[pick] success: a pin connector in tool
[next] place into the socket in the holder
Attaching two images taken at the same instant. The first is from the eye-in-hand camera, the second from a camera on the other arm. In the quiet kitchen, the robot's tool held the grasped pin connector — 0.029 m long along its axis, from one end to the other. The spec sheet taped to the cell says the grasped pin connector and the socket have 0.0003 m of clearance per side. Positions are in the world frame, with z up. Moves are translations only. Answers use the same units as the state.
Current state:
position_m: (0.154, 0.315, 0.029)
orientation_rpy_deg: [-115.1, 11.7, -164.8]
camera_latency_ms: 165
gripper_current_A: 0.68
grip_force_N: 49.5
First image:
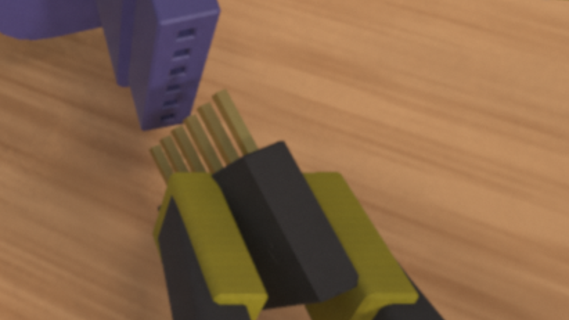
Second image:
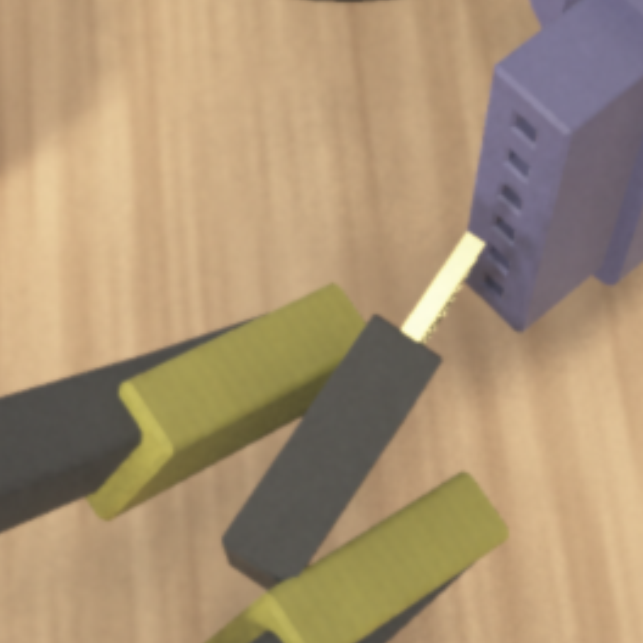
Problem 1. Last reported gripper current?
0.68 A
